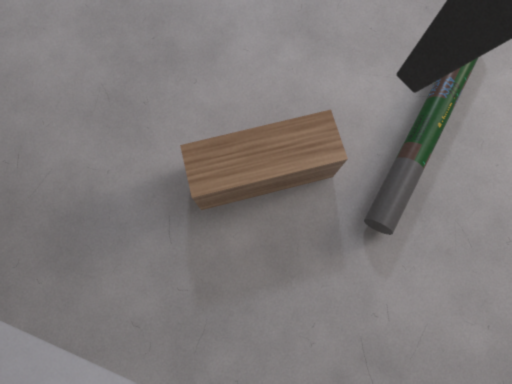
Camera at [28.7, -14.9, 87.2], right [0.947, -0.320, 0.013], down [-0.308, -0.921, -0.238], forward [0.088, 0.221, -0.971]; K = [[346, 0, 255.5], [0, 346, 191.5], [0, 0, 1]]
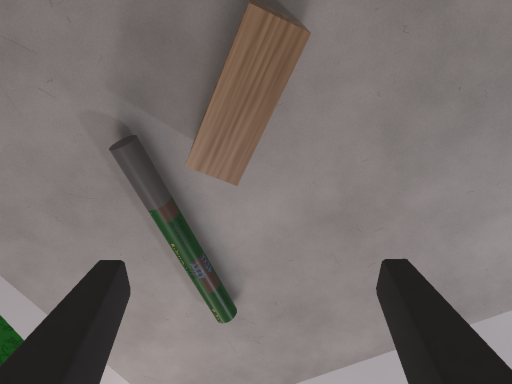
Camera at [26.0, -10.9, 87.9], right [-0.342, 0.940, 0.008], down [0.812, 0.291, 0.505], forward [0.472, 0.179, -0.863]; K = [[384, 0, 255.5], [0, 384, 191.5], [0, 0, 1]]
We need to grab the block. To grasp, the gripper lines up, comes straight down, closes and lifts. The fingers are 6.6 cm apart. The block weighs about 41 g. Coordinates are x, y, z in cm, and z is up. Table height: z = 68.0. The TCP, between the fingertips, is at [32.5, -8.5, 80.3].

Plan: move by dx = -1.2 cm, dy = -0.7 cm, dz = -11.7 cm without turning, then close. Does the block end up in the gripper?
Yes

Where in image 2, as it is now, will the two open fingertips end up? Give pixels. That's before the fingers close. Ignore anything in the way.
[182, 95] and [312, 95]

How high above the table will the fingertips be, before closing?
0.6 cm
